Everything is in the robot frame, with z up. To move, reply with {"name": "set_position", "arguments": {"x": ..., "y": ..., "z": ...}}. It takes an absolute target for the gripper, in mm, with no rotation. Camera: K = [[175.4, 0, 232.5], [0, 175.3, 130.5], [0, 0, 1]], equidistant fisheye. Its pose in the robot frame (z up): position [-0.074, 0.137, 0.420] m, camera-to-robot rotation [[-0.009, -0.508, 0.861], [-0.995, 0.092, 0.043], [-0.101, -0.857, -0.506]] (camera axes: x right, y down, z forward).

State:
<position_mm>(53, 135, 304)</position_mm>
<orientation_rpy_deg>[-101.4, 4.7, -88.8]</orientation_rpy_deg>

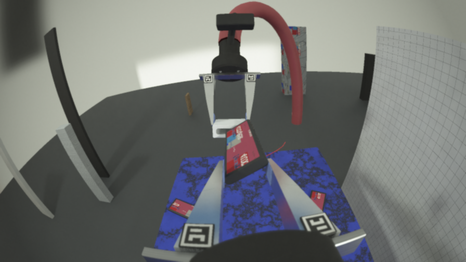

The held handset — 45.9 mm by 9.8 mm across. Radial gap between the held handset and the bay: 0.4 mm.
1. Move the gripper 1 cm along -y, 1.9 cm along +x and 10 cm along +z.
{"name": "set_position", "arguments": {"x": 72, "y": 125, "z": 404}}
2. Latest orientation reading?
[-101.4, 4.7, -88.8]
